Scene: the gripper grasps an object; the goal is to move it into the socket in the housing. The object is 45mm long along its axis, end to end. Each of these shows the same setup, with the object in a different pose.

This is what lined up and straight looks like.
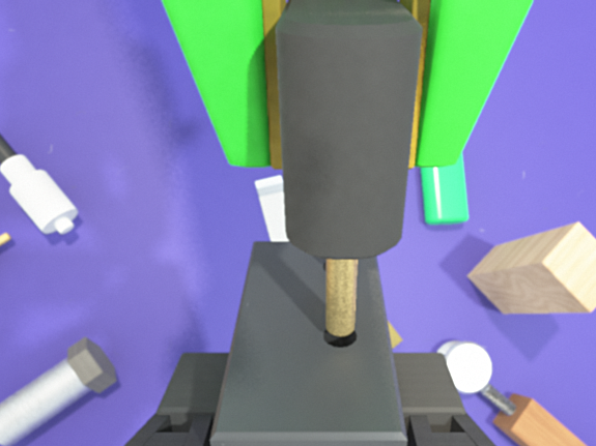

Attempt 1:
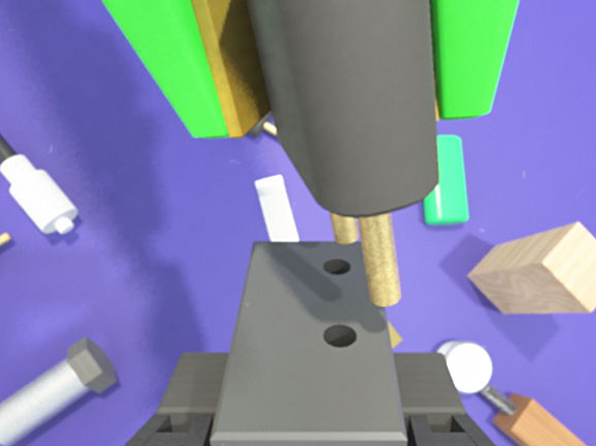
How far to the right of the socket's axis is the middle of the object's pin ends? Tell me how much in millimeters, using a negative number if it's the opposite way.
4.1

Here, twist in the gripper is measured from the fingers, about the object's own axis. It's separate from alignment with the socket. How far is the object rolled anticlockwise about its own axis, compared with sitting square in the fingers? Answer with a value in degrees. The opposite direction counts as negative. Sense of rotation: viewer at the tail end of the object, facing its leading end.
31.2

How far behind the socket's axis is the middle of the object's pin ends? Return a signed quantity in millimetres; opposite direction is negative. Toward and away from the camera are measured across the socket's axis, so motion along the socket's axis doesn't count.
-1.7

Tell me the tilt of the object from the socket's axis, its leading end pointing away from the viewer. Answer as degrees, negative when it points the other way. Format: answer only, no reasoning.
0.0
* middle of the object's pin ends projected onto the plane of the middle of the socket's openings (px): (362, 305)

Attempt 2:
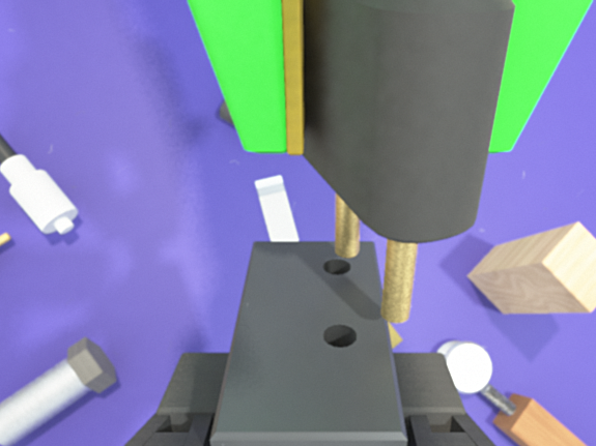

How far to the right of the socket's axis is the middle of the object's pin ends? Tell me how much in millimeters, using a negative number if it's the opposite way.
5.0

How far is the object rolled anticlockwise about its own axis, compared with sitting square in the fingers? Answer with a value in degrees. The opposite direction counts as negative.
20.6

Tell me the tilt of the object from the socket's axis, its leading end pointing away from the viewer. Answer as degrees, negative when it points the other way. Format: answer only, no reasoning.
0.0
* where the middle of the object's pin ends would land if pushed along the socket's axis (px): (367, 298)

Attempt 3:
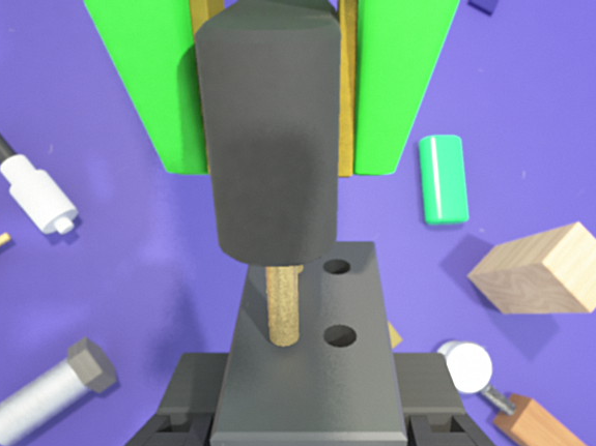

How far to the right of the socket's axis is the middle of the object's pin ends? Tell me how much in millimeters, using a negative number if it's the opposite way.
-8.5

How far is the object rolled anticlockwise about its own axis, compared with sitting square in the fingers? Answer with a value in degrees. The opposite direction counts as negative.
0.0

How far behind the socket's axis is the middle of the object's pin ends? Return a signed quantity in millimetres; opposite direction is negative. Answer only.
-1.4

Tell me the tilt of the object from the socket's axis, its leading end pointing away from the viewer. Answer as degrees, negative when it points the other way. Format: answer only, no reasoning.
-1.8
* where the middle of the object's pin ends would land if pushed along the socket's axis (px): (288, 303)

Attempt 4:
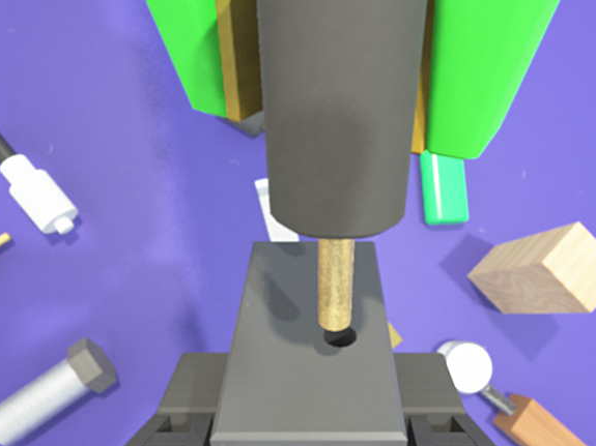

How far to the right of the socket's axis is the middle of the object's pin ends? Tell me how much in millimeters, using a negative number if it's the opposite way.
-0.7

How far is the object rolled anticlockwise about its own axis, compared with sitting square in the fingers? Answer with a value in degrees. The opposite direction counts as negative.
26.8

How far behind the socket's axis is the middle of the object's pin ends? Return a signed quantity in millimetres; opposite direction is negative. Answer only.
-6.6

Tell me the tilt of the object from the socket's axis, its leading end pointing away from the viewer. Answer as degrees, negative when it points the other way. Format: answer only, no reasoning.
0.0
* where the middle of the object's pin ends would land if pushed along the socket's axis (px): (333, 323)

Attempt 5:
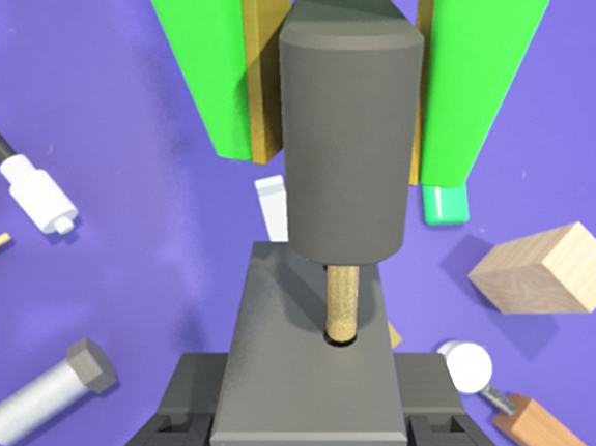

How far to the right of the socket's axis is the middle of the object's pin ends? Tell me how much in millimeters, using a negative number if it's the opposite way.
0.2

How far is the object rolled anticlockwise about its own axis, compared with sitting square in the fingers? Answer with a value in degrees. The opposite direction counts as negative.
18.5

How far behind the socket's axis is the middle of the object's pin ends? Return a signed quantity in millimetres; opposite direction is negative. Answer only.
0.0

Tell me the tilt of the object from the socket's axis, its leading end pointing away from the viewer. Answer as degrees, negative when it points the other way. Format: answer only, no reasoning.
-0.1
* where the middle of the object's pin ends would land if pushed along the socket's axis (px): (339, 298)

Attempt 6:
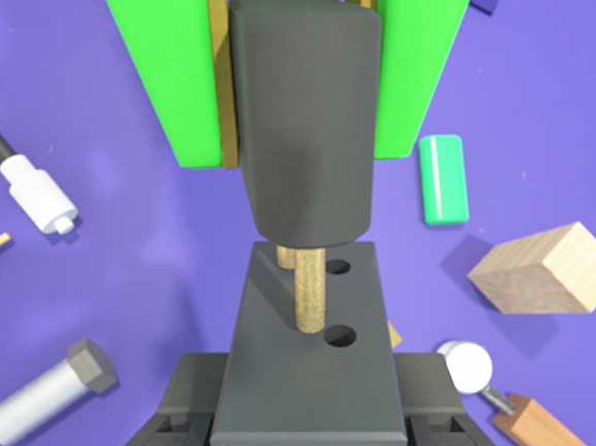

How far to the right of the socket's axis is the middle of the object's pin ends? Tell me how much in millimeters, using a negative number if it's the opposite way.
-6.7

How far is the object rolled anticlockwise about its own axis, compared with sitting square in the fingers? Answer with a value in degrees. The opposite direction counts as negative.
4.9

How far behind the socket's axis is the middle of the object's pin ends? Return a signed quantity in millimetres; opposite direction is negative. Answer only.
0.1

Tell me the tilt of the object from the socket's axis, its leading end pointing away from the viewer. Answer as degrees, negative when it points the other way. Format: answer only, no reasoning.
-3.2
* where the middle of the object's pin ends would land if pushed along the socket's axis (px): (299, 298)

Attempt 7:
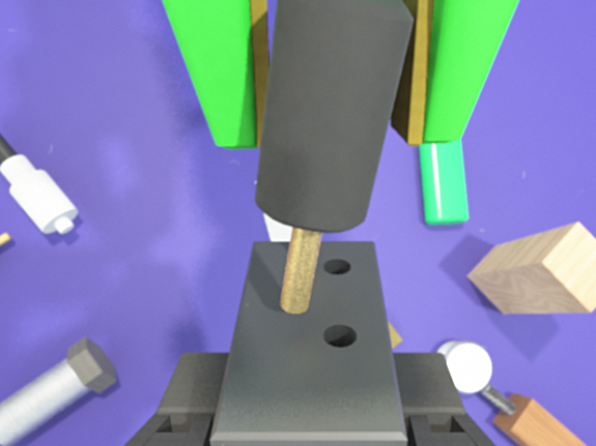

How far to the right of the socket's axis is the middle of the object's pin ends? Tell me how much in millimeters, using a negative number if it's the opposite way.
-6.4

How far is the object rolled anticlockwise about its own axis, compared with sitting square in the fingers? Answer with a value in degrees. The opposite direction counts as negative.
-10.8

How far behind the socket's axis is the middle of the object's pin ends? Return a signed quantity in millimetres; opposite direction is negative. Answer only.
2.8

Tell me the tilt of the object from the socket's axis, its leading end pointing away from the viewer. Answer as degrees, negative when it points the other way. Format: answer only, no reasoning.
-2.0
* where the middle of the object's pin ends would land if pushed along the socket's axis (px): (301, 288)
